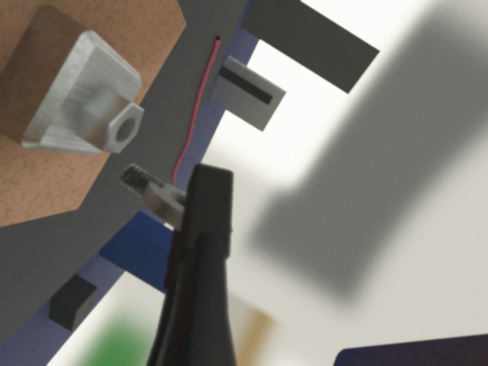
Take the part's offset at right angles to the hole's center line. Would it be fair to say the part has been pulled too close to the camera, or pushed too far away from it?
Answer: pushed
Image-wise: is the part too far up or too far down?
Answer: Too far down
